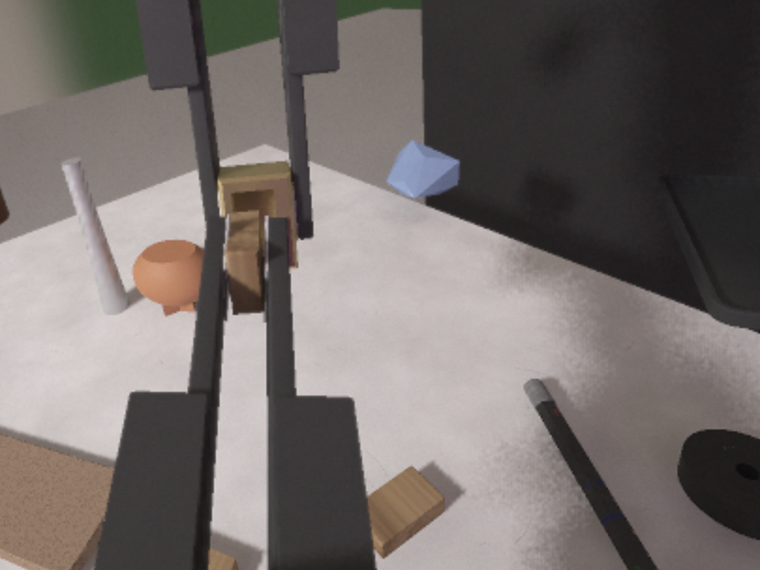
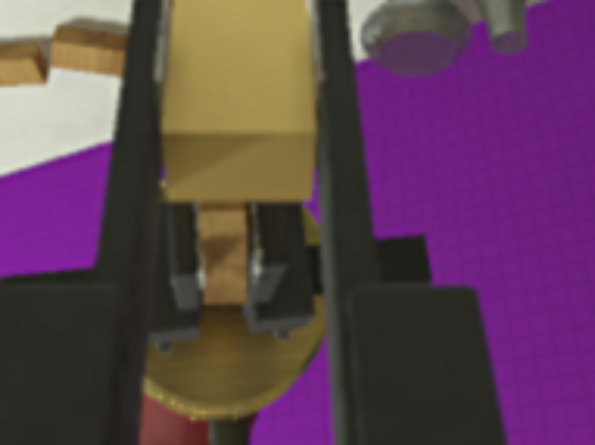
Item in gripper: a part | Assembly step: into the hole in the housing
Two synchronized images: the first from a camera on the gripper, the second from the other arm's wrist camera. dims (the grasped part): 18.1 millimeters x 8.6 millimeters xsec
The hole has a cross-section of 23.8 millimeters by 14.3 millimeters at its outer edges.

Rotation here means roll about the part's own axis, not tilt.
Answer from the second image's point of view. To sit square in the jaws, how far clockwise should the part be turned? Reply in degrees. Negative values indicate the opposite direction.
-7
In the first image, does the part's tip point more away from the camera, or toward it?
away
